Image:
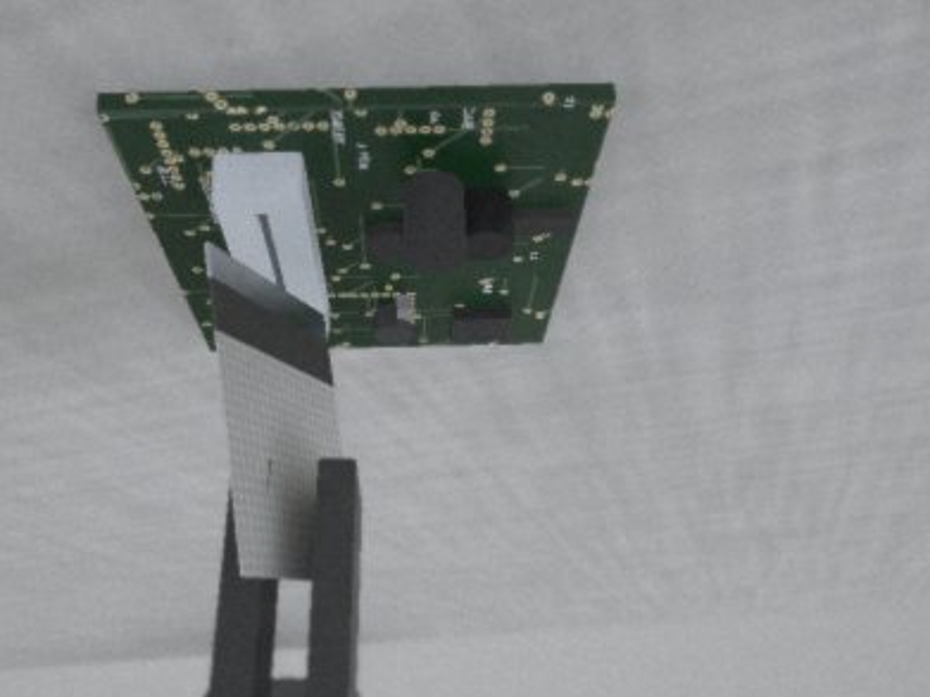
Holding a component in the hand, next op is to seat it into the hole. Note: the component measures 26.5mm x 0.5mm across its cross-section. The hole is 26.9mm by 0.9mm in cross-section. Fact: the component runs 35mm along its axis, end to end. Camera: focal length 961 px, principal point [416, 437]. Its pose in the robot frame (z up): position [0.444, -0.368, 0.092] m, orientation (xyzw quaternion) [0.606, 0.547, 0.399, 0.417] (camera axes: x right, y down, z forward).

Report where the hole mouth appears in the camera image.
[278, 276]

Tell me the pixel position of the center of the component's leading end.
[270, 282]

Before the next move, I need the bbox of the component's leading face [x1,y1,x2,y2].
[207, 243, 321, 314]

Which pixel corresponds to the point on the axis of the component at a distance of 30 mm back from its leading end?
[301, 532]

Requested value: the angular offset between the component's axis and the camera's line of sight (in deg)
65.6 degrees

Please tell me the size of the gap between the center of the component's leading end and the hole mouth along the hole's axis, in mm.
2.9 mm

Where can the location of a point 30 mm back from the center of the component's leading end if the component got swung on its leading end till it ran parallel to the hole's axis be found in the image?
[264, 530]

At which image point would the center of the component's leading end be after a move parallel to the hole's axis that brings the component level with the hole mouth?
[271, 261]

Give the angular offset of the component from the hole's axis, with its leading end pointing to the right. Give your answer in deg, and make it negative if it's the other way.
-7.8

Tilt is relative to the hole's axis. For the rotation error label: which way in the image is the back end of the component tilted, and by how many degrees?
Right, 7.8°

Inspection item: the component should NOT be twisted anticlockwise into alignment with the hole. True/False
True

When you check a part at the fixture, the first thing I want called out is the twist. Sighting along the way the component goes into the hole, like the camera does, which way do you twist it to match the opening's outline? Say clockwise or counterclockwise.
clockwise

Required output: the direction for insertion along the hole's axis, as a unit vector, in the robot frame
[0.00, 0.00, -1.00]

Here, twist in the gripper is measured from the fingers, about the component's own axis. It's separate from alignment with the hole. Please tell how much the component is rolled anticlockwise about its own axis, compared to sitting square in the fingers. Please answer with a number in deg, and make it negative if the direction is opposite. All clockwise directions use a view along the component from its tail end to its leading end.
+22.3

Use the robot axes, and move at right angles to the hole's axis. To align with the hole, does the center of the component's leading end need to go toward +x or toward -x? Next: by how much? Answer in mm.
+x, 3.8 mm

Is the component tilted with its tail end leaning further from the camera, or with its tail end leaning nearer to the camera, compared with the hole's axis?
Further

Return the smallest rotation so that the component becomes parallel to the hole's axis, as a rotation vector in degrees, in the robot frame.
[7, -6, 0]

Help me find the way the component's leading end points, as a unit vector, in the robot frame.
[-0.10, -0.12, -0.99]

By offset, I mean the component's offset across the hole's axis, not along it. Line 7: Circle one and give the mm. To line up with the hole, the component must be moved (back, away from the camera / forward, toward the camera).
Back, away from the camera, 3.6 mm

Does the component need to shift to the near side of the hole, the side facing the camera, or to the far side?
far

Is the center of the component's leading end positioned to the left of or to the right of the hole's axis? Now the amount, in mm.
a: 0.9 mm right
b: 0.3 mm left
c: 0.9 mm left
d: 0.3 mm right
c

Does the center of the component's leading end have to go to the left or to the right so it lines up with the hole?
Right

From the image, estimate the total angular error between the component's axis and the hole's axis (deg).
8.7 degrees
